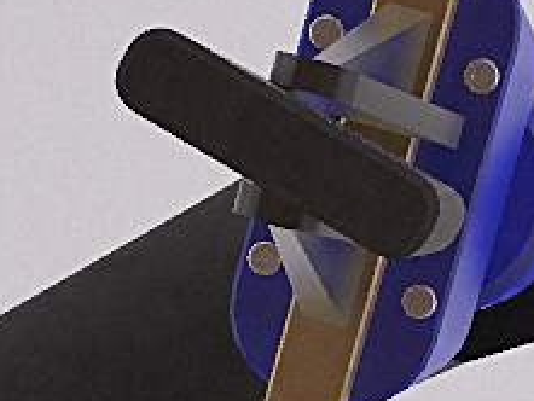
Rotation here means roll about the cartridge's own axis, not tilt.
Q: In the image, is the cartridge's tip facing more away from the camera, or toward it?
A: toward
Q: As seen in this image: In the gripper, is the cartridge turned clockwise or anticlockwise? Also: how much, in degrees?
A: 15° clockwise
